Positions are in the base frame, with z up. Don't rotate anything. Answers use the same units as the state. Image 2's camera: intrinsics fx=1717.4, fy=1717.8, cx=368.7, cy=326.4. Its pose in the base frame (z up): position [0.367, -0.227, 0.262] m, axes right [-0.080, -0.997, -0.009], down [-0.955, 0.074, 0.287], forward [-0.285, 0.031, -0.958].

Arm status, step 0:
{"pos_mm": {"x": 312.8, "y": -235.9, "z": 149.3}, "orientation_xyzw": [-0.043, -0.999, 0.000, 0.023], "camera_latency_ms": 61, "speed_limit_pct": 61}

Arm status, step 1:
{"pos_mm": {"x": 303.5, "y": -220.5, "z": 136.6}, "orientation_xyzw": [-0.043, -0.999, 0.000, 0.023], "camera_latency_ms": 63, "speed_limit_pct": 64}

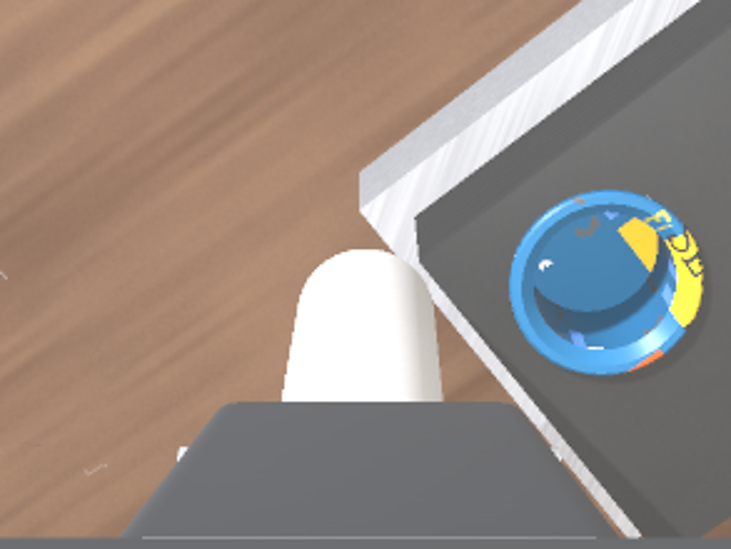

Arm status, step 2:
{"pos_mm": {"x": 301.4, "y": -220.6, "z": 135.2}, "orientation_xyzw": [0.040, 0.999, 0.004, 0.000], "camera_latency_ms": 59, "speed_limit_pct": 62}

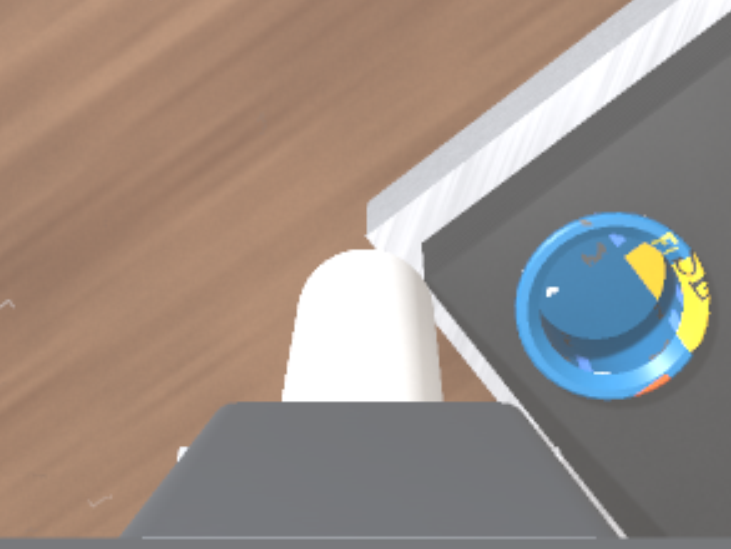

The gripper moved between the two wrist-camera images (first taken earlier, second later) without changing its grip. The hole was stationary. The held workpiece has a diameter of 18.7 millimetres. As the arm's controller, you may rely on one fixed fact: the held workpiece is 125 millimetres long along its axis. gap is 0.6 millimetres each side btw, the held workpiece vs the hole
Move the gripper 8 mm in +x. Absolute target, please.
{"x": 309.4, "y": -220.6, "z": 135.2}
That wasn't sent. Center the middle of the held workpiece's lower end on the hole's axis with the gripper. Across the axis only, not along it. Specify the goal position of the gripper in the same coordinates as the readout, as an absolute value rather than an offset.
{"x": 299.6, "y": -254.4, "z": 135.2}
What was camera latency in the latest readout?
59 ms
